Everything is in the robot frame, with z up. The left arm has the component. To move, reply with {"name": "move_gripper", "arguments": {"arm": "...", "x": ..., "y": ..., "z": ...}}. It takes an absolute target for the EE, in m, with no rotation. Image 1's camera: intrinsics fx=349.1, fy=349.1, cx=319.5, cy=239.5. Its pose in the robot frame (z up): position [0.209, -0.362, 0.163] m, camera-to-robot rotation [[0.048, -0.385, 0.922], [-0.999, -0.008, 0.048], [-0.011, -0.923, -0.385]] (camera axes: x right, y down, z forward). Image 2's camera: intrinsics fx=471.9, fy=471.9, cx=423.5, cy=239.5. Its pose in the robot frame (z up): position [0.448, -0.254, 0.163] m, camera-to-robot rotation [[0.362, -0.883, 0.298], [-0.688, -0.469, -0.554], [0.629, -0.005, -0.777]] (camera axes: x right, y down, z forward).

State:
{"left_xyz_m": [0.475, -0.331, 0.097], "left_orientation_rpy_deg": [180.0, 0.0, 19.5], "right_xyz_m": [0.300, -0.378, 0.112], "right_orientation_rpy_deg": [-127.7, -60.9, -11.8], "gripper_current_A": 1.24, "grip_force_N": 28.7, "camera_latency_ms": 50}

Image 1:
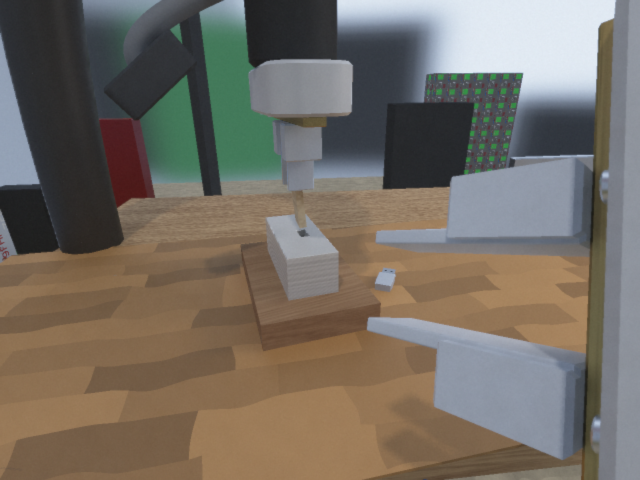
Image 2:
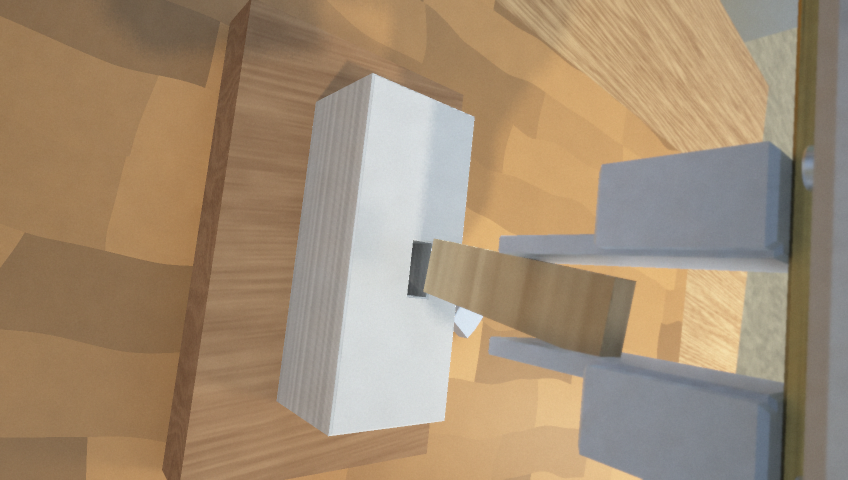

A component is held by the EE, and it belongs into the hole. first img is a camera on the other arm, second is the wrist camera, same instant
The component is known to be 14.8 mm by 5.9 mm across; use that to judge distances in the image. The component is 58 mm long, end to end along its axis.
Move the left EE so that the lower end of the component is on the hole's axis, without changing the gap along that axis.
{"name": "move_gripper", "arguments": {"arm": "left", "x": 0.474, "y": -0.332, "z": 0.097}}

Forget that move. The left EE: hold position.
{"name": "move_gripper", "arguments": {"arm": "left", "x": 0.475, "y": -0.331, "z": 0.097}}
